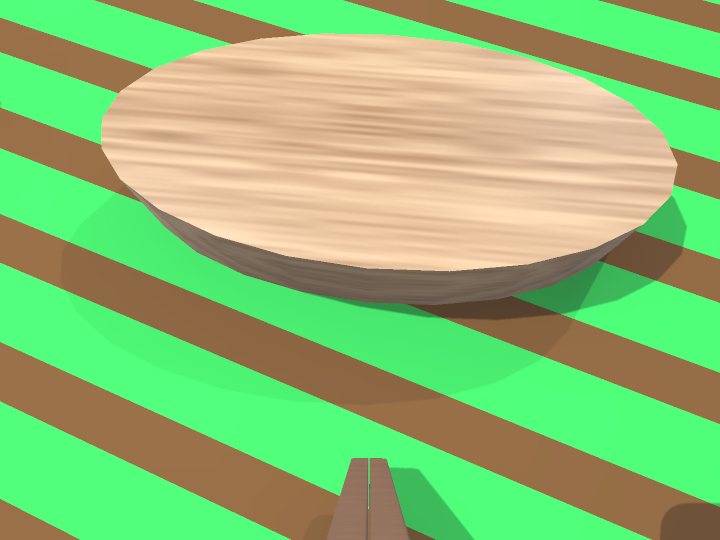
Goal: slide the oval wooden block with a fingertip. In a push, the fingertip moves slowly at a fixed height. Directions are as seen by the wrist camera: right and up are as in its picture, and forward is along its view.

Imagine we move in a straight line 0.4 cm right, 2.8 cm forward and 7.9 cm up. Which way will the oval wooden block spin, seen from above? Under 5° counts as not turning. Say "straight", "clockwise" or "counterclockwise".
straight

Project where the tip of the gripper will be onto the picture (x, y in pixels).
[381, 179]

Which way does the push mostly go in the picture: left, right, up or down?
up

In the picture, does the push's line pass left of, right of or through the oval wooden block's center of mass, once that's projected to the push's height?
Through it
